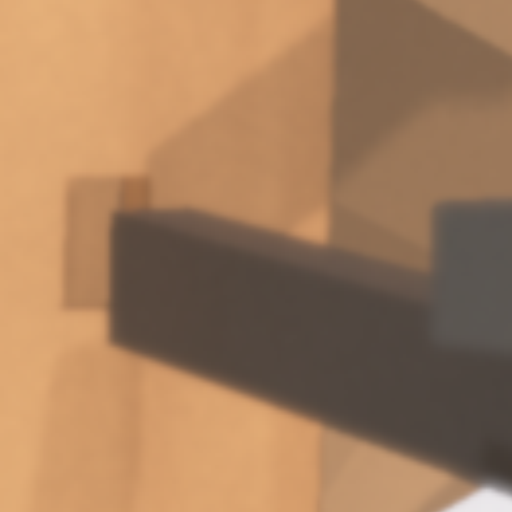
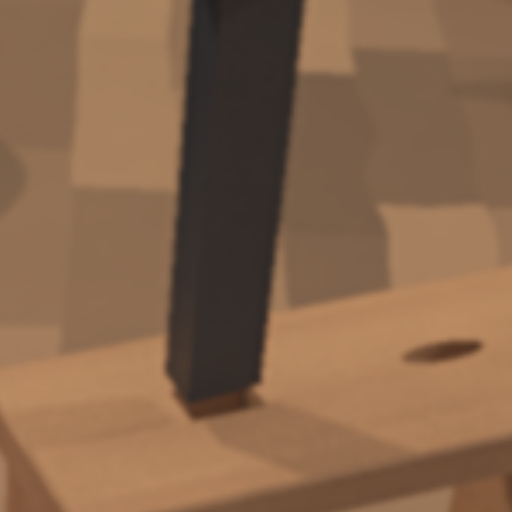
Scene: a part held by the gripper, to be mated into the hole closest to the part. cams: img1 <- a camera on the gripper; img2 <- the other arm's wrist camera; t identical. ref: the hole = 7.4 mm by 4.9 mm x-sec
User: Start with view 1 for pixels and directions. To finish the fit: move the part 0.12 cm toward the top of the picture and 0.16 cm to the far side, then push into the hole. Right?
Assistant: No. That move goes the wrong way. Tilt the part's rear end 2° toward the top of the picture and 5° to the near side, pivoting on its tip. Shift the part 0.12 cm toward the top of the picture and 0.16 cm to the near side. Then slide it straight in.
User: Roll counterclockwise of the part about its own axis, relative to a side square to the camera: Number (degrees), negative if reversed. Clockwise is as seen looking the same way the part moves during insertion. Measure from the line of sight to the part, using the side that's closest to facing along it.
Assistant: +19
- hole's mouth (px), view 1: (106, 242)
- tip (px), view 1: (146, 274)
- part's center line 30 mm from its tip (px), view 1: (418, 363)
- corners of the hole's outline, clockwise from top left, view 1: (65, 175), (151, 175), (147, 309), (61, 311)
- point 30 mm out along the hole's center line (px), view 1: (322, 290)
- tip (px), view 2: (212, 381)
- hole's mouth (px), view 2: (218, 398)
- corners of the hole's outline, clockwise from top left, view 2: (169, 391), (243, 376), (268, 405), (192, 422)
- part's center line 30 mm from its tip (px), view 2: (240, 84)
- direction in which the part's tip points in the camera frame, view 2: [0.04, 0.71, 0.70]
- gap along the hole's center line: 0.30 cm
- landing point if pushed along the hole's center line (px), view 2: (209, 409)
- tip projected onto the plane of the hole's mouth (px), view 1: (127, 269)
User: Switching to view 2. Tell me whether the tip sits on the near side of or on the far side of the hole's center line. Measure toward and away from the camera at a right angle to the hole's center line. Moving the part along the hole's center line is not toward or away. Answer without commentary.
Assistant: near side
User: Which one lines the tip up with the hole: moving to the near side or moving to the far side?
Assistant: far side
